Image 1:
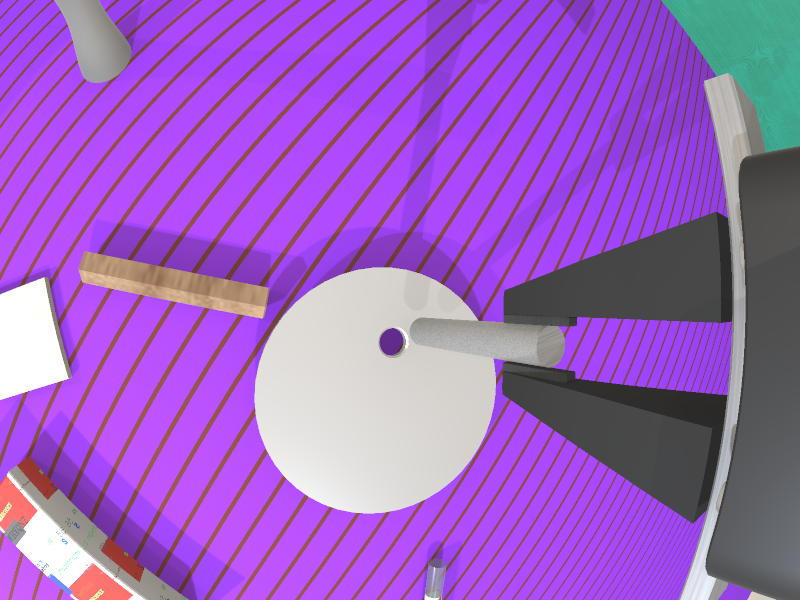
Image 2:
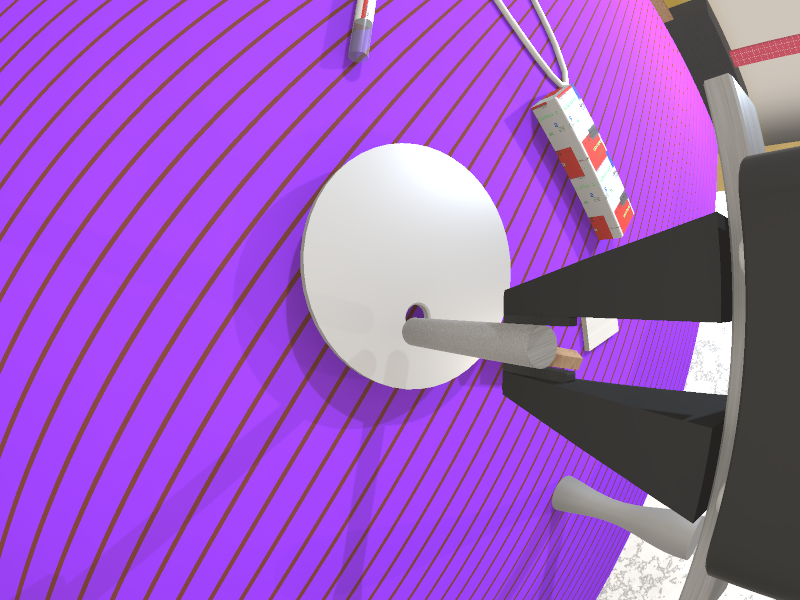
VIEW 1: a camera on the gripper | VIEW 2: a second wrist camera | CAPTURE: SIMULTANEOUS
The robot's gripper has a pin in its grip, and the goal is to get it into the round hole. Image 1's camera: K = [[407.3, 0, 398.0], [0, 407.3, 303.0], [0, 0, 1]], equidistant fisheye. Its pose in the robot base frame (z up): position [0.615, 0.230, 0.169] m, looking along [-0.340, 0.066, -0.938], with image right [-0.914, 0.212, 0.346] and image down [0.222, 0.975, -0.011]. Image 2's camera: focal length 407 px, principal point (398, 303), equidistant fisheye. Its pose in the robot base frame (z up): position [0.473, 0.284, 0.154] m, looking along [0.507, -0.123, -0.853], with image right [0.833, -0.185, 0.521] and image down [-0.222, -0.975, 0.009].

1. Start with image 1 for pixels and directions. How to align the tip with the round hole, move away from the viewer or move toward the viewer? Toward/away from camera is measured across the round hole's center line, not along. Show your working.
Image 1: tip at (421, 331), round hole at (393, 342)
Image 2: tip at (414, 331), round hole at (418, 318)
Let g be the gap along the axis, d the offset away from image 1's camera, and s the offset downward in image 1
s ≈ -6.2 mm
In image 1 it looks 9.8 mm out along the axis: 0.34 g + 0.94 d + 0.05 s = 9.8
In image 2 it looks -1.0 mm out along the axis: 0.56 g - 0.82 d + 0.1 s = -1.0
Solving: g = 9.9 mm, d = 7.2 mm
So: toward

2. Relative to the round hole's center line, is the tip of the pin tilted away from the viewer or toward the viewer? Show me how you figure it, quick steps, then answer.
Tip at (421, 331)
50 mm back along its center line: (506, 341)
If it were straight, that would be at (493, 340)
The difference has a component of 14.0 px away from the viewer
At about 2.88 px/mm, that's 14.0 / 2.88 = 4.9 mm
Its rear end leans asin(4.9 / 50) = 6° that way, so its tip points toward the viewer
So: toward

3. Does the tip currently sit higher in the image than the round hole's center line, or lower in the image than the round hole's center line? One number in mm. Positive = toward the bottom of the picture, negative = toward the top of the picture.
-6.2
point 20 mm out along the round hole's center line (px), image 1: (412, 346)
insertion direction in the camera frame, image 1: [-0.35, 0.01, 0.94]
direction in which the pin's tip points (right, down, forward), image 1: [-0.44, 0.00, 0.90]
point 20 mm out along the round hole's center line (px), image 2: (448, 320)
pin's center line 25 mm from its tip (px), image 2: (450, 336)
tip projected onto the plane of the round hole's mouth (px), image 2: (401, 330)
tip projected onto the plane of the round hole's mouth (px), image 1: (412, 330)
